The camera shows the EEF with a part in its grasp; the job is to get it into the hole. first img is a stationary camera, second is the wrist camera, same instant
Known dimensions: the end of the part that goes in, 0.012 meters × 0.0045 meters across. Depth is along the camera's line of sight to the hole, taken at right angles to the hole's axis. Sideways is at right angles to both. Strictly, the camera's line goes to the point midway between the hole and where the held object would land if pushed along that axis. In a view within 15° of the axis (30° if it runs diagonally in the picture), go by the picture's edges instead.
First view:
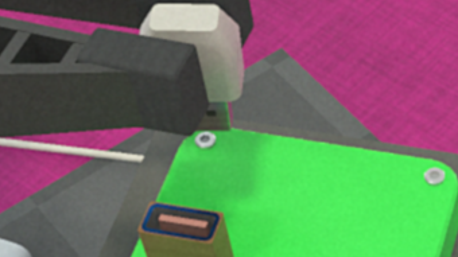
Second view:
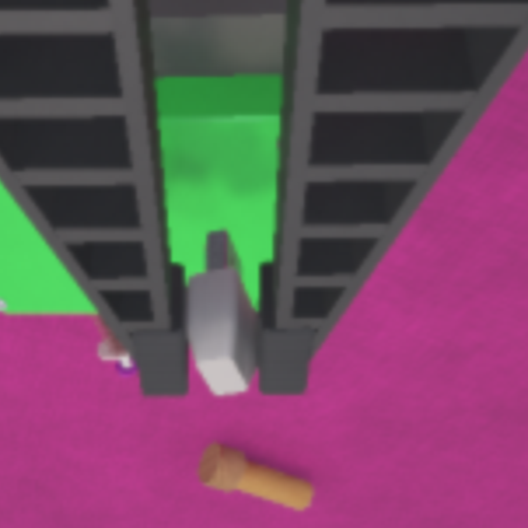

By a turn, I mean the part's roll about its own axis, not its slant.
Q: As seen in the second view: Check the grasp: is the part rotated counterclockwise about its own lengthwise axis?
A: Yes
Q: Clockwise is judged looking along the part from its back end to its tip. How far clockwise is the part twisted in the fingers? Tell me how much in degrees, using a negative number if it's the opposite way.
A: -16
